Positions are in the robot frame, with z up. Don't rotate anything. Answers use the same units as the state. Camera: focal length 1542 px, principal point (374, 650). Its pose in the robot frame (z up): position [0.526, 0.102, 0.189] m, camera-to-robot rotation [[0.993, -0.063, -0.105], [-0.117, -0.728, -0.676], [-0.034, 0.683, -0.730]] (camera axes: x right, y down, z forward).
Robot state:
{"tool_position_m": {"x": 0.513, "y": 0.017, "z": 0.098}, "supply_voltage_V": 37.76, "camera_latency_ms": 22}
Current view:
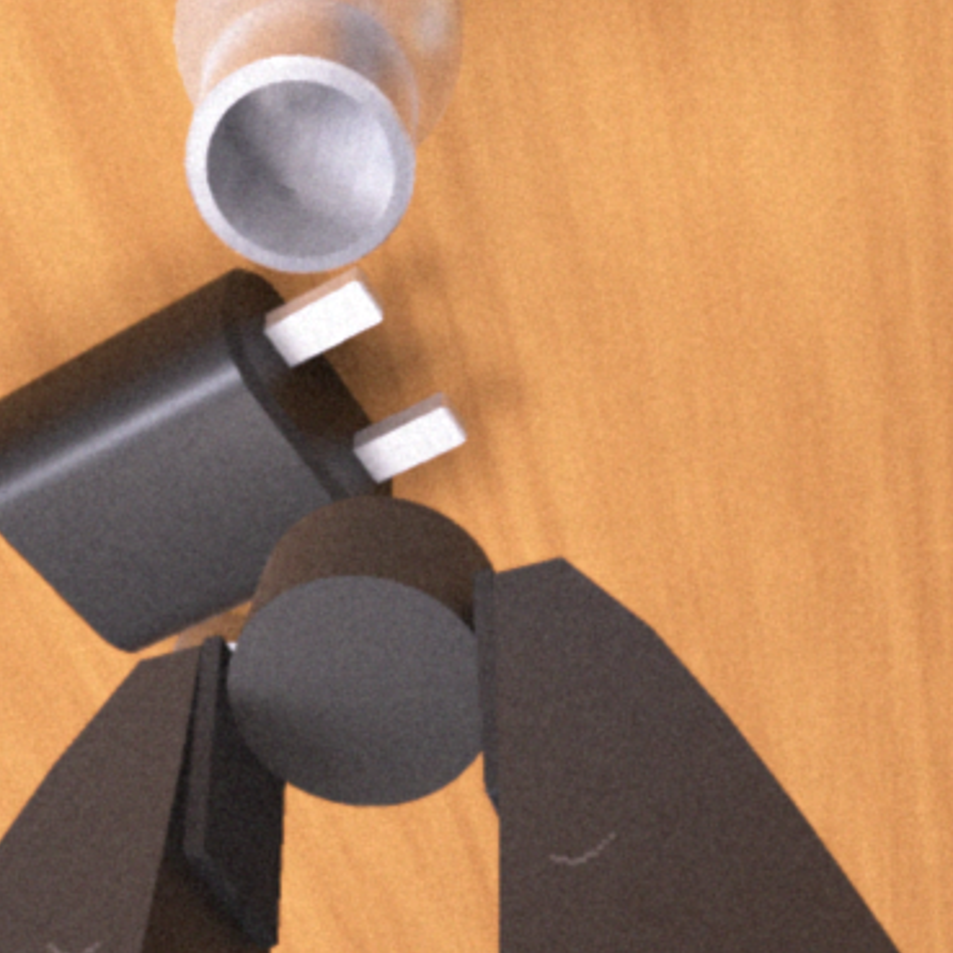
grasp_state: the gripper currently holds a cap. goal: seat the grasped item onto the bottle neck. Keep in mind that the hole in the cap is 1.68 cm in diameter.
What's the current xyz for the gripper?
{"x": 0.513, "y": 0.017, "z": 0.098}
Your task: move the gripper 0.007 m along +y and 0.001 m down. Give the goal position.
{"x": 0.513, "y": 0.024, "z": 0.097}
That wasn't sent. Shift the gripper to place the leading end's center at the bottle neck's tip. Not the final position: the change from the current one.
{"x": -0.001, "y": 0.038, "z": -0.003}
